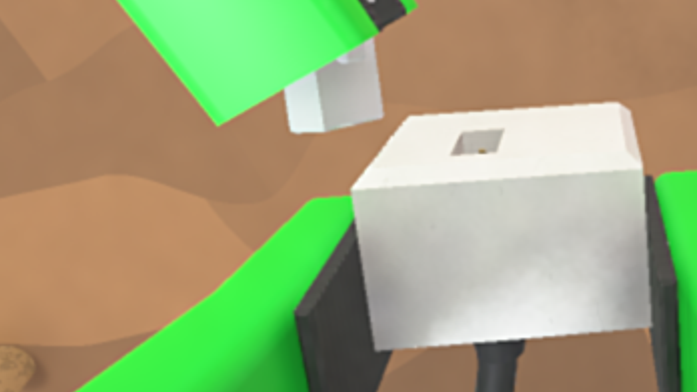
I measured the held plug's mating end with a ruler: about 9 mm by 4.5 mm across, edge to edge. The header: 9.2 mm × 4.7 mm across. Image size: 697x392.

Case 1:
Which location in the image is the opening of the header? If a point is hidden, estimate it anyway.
(478, 141)

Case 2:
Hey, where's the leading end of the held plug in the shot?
(339, 125)

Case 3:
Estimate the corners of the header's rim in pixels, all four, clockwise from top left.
(461, 131), (505, 128), (496, 152), (448, 156)

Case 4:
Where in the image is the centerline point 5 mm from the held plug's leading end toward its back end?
(332, 79)

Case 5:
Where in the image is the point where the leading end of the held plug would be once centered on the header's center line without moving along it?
(476, 125)

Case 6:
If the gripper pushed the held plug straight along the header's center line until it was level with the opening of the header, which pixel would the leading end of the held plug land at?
(341, 140)

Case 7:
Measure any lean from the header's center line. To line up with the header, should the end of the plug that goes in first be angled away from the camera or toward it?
away

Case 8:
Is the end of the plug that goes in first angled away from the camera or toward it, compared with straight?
toward

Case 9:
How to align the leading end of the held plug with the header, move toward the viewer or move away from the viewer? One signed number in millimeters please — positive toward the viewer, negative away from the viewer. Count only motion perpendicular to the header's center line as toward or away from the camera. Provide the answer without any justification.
+7

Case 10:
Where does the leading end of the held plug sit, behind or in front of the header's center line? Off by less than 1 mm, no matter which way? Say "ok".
Behind

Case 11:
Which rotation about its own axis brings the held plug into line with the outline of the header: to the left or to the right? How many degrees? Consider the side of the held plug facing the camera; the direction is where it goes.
27 degrees right

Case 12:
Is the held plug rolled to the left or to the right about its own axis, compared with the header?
Left
